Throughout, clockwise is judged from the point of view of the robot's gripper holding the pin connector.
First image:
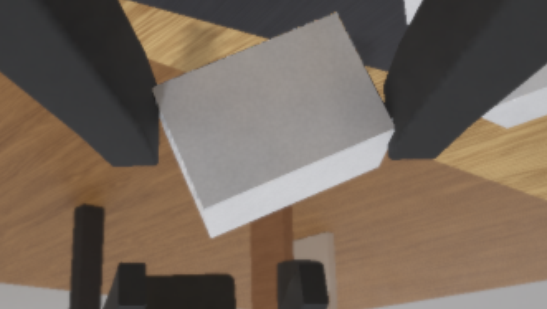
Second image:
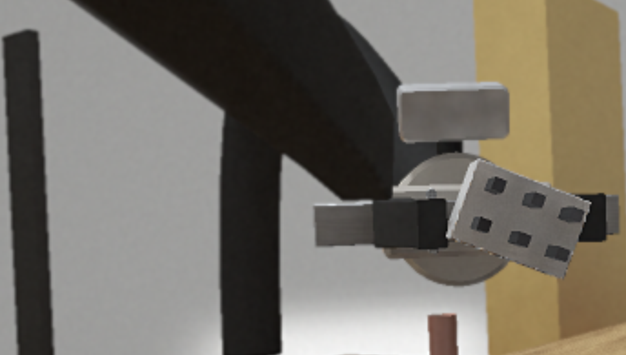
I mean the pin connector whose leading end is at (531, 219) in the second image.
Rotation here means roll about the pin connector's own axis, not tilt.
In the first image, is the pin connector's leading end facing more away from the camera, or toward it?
Away
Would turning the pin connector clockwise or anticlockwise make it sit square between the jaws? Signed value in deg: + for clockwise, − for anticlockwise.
23
